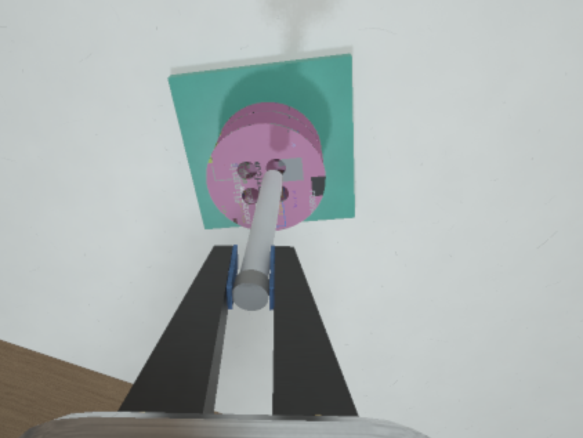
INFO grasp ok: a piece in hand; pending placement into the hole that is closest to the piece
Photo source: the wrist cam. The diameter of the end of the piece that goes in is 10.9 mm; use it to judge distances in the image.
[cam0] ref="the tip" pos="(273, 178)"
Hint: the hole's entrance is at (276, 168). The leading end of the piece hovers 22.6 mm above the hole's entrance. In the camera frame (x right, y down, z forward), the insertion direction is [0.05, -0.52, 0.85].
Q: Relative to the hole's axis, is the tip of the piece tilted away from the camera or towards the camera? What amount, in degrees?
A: 0°
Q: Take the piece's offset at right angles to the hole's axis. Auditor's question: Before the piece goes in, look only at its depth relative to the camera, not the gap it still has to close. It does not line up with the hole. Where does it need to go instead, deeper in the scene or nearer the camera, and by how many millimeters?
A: Deeper in the scene, 4.4 mm
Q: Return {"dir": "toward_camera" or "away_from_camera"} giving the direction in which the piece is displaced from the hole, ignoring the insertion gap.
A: {"dir": "toward_camera"}
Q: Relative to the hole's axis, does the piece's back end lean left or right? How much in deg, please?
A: 3° left
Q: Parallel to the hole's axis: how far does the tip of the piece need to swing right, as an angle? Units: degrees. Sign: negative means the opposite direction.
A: -3
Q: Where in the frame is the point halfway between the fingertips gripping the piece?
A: (254, 255)
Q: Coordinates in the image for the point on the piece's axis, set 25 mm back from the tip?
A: (268, 201)
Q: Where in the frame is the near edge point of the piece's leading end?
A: (273, 170)
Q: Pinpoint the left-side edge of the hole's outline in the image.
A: (266, 167)
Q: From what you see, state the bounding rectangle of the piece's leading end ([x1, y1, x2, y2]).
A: [264, 170, 282, 186]
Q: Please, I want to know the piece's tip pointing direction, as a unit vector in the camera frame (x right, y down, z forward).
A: [0.10, -0.52, 0.85]
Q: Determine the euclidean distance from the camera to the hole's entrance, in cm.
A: 24.3 cm
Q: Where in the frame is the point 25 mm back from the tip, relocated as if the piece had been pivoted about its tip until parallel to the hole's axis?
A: (271, 201)
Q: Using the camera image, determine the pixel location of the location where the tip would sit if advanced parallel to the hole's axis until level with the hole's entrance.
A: (274, 161)
